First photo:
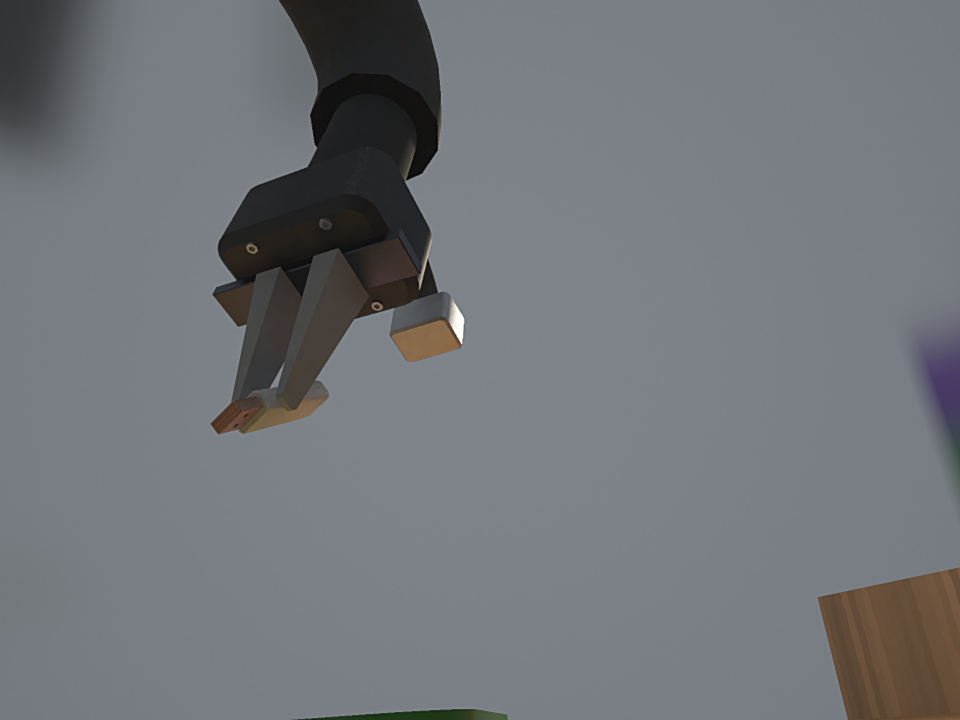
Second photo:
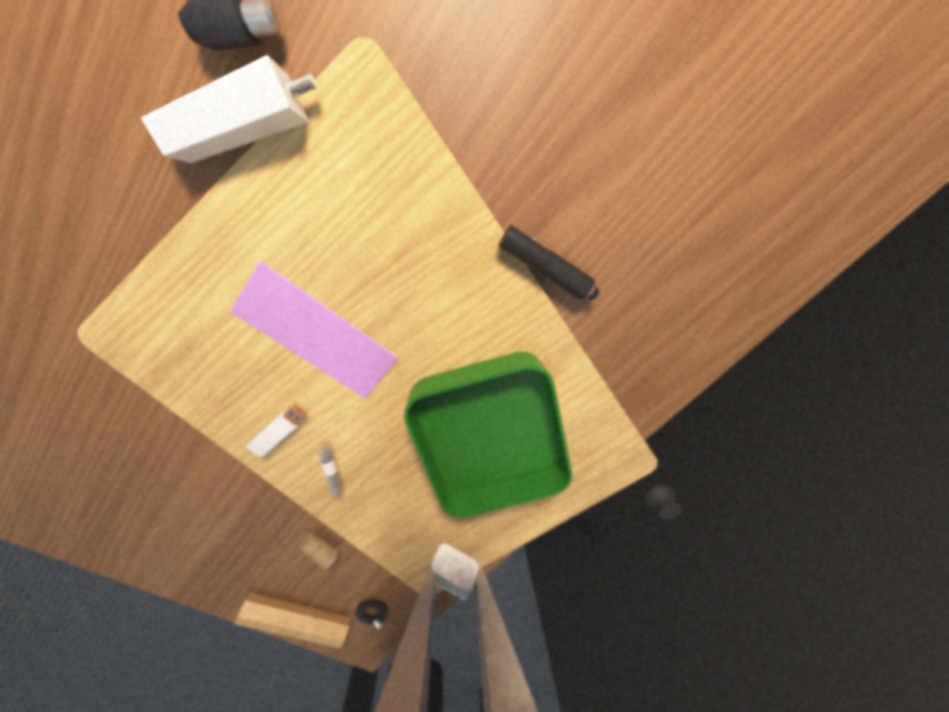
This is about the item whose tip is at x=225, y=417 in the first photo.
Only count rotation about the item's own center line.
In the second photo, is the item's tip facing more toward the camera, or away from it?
away
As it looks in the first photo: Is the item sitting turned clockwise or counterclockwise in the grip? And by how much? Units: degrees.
26.9° counterclockwise
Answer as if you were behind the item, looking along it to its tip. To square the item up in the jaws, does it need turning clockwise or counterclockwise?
counterclockwise
